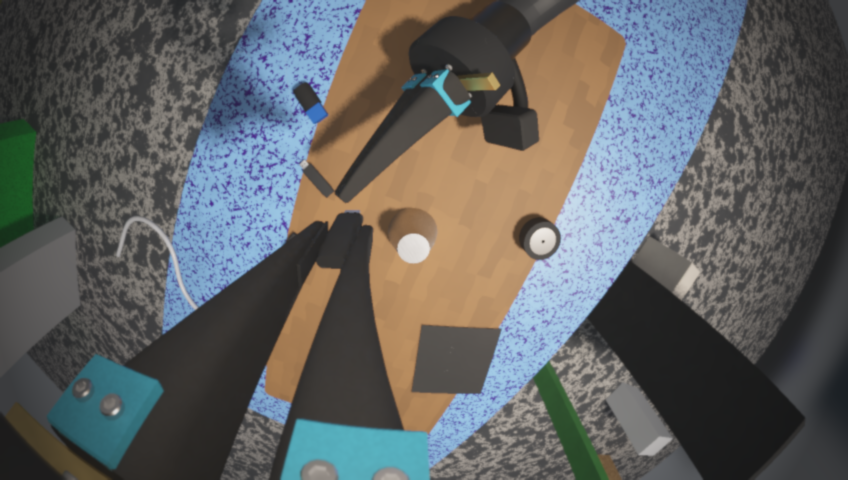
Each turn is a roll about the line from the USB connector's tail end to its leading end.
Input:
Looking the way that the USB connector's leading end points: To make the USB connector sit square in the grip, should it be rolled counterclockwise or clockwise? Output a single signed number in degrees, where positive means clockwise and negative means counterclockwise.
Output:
6.0

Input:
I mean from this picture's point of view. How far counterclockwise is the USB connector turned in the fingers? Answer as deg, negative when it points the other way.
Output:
6.0

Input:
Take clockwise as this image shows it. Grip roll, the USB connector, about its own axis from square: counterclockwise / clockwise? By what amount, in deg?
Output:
Counterclockwise, 6.0°
